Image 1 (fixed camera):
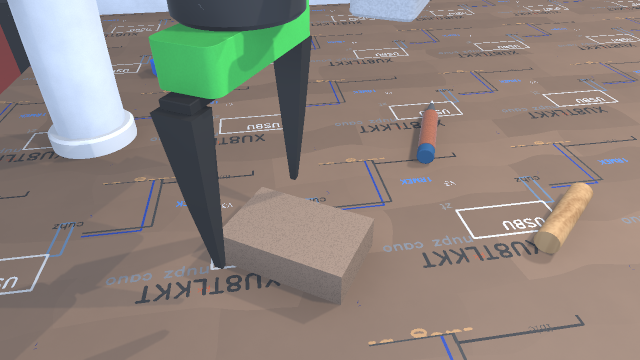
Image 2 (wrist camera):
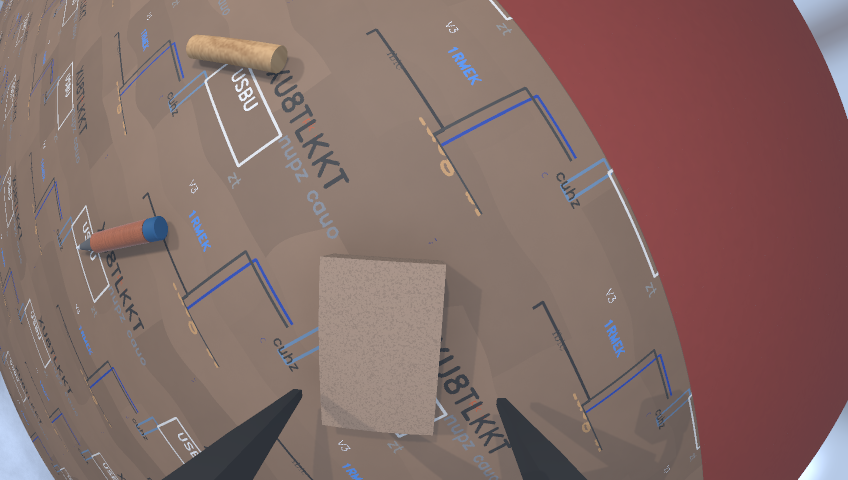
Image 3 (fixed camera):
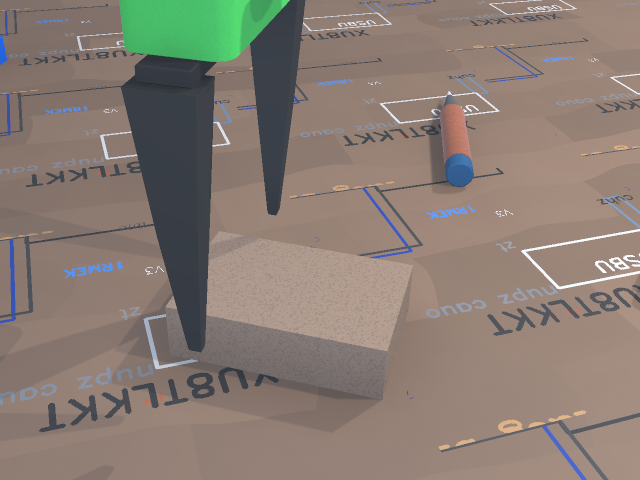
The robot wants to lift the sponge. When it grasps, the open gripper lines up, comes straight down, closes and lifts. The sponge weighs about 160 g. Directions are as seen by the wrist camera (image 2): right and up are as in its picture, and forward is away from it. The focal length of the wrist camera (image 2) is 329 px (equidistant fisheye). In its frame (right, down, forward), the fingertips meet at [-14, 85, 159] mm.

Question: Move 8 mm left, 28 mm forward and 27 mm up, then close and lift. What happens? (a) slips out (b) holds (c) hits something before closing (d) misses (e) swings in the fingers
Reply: b
